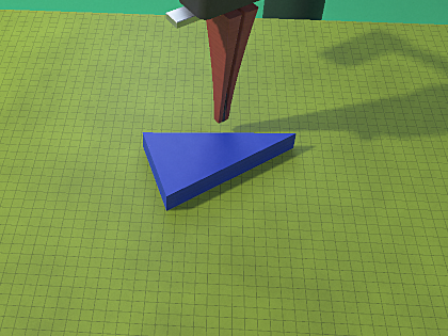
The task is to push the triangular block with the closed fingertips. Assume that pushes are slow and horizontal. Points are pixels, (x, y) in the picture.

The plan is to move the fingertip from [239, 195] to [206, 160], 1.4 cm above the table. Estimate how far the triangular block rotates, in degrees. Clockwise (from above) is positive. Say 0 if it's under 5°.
0
